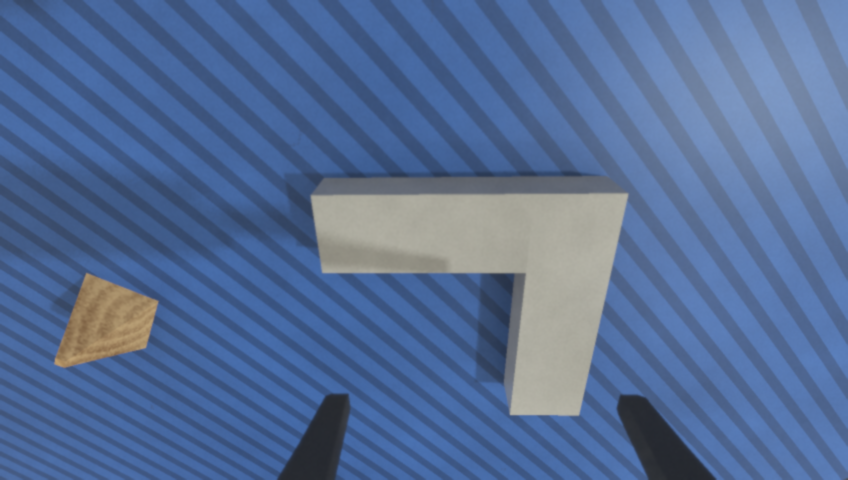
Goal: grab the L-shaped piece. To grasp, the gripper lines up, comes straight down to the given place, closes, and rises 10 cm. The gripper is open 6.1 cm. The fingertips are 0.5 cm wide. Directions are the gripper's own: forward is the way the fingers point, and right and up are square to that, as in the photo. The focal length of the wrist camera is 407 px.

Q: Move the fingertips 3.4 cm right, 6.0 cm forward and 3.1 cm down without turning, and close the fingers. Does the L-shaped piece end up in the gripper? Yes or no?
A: Yes

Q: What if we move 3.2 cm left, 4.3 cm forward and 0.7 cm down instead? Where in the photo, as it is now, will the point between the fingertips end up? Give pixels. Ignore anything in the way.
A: (371, 310)

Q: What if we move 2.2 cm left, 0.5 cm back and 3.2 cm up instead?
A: (369, 296)

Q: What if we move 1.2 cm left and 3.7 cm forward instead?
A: (429, 305)

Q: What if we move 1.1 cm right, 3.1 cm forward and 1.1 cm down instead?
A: (507, 344)

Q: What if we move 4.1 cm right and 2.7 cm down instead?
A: (638, 476)
